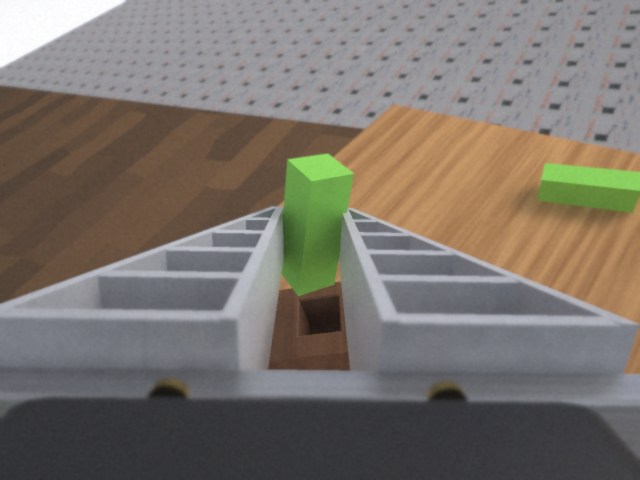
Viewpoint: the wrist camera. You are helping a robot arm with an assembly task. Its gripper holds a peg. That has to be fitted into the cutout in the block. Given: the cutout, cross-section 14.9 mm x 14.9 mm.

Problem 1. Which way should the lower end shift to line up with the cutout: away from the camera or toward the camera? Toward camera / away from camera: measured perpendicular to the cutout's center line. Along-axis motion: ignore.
toward
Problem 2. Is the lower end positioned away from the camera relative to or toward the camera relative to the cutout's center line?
away
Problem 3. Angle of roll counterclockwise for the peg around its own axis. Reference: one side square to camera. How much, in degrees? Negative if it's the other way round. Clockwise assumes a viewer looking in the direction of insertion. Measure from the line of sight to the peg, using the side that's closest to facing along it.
34
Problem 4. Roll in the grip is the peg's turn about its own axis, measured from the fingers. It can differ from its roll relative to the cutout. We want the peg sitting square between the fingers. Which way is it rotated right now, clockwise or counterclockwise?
Right now it's rotated counterclockwise, by 31°.
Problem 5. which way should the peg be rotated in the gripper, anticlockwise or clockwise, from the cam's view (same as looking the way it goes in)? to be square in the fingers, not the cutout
clockwise
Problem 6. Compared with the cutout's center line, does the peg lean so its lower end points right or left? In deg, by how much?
left, 21°
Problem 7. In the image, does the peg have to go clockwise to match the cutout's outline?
Yes.
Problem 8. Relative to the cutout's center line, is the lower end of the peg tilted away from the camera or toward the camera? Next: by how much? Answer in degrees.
toward, 4°
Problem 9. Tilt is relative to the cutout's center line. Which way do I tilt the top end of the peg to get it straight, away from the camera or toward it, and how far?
Toward the camera, 4 degrees
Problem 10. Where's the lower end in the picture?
(306, 277)
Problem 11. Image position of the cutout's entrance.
(318, 314)
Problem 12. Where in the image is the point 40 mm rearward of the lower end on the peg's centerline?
(319, 174)
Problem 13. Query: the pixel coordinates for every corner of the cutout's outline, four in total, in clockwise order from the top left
(299, 300), (338, 294), (340, 330), (297, 335)
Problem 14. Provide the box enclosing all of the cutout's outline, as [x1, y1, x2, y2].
[297, 294, 340, 335]
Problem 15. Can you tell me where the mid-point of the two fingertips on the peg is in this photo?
(311, 232)
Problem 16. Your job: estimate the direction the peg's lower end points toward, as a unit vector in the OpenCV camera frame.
[-0.11, 0.81, 0.57]
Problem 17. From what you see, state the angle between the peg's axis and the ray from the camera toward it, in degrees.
50°
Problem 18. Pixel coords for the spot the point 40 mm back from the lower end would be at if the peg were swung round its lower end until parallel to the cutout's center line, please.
(272, 190)
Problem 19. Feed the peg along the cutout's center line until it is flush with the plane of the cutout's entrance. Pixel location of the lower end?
(313, 297)
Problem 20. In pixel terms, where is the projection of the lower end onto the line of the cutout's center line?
(311, 295)
